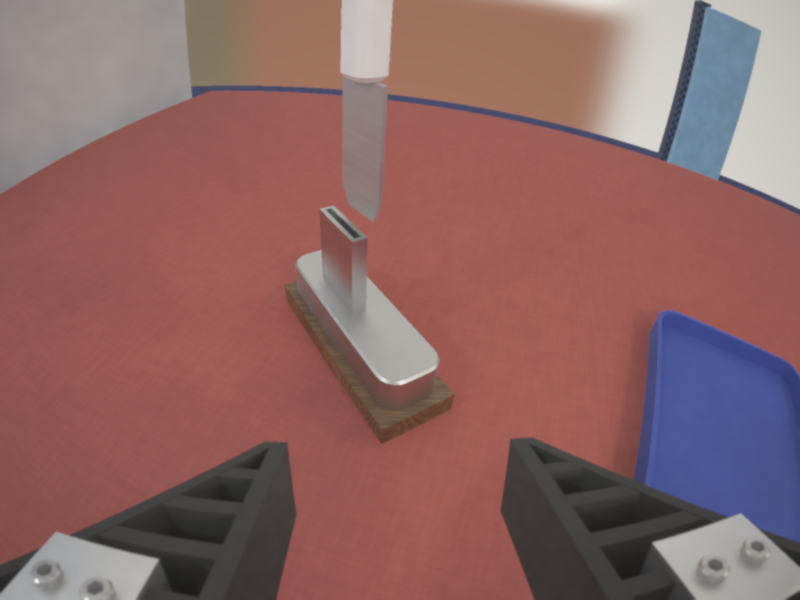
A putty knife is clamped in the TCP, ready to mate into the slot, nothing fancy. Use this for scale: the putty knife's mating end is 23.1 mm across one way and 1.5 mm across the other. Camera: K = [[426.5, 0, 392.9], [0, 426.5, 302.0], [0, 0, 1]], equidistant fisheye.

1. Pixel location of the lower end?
[360, 212]

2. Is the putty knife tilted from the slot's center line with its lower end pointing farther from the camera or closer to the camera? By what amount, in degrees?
Farther, 3°

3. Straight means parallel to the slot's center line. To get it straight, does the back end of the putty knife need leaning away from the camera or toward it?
Away from the camera

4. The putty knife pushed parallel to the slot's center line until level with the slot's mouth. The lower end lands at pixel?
[360, 217]

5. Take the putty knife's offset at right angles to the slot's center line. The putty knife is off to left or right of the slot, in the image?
Right

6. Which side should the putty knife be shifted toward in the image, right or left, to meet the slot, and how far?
Left, 7 mm

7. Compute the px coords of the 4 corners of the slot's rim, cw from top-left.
[325, 209], [331, 208], [360, 236], [354, 238]

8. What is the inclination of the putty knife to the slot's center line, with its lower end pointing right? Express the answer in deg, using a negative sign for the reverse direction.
0

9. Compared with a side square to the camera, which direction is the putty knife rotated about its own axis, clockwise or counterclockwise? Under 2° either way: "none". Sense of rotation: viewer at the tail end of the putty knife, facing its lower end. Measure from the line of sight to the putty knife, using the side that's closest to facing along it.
Counterclockwise

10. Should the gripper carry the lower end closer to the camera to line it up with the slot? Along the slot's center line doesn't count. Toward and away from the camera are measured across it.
Yes

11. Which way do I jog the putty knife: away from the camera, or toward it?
toward
